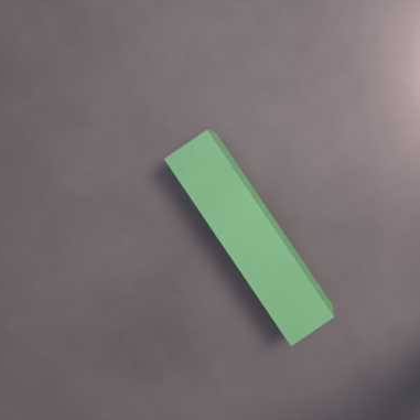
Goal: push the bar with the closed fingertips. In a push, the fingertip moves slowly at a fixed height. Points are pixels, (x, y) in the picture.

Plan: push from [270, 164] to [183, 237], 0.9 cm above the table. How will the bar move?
It slides, and turns counterclockwise by about 45° (seen from above).
